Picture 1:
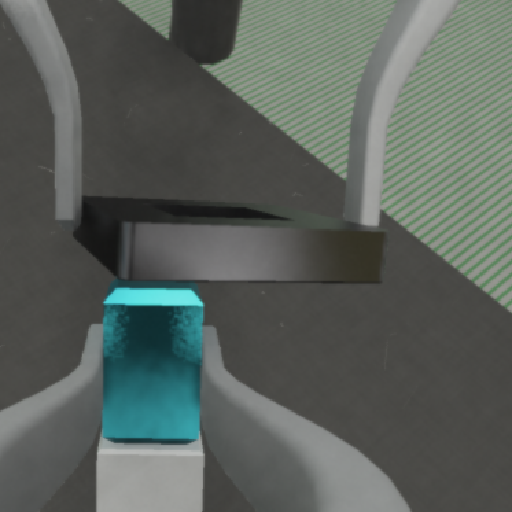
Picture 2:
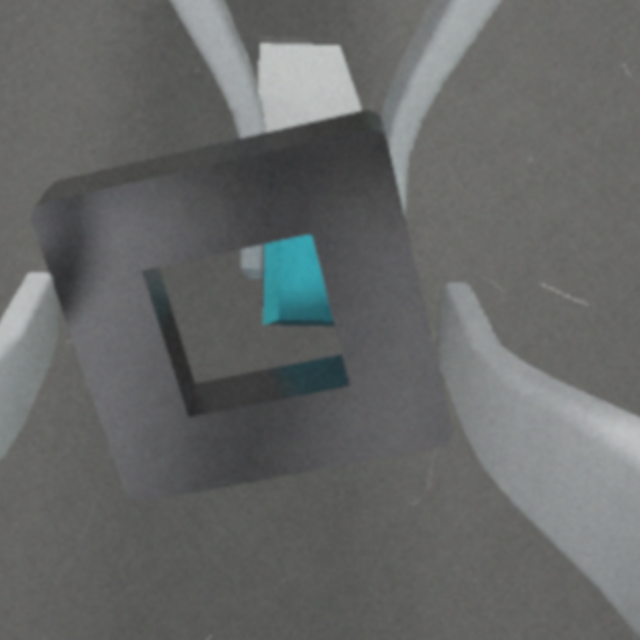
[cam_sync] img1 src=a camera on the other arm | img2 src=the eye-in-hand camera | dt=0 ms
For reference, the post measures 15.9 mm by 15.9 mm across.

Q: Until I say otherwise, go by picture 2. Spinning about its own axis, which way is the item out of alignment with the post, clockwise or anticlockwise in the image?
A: It's out anticlockwise.

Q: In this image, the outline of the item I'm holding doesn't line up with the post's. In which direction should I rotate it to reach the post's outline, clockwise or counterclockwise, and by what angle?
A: Clockwise, 16°.

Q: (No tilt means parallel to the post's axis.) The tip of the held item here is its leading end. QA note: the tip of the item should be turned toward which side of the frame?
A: Left

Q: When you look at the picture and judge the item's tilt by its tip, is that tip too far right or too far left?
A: The tip is too far right.

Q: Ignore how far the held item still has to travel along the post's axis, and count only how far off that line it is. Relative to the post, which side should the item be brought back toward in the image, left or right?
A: Right

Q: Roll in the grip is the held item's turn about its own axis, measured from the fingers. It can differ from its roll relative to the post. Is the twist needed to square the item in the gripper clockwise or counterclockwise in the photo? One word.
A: clockwise

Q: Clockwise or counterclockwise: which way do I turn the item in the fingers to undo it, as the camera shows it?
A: clockwise

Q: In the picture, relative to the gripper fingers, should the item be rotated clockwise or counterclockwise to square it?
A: It should be rotated clockwise.
